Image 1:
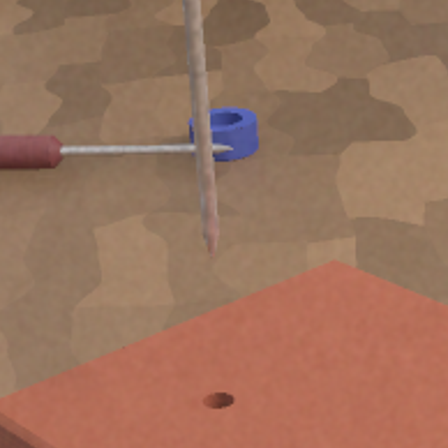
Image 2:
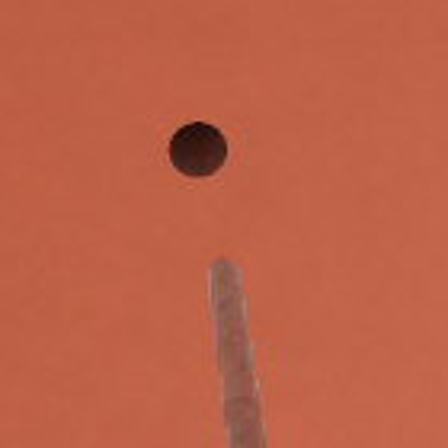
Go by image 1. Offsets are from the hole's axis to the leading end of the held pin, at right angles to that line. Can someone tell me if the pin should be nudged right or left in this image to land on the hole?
It should be nudged left.
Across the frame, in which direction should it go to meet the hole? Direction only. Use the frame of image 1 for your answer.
left
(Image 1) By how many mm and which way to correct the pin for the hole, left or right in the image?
0.8 mm left
